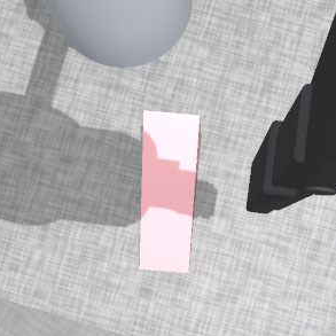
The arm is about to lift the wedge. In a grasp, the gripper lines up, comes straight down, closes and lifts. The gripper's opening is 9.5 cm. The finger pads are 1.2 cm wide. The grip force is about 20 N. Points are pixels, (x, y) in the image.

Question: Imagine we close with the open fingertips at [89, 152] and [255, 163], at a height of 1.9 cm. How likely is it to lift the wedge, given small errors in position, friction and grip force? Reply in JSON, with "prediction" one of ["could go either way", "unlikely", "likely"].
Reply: {"prediction": "likely"}
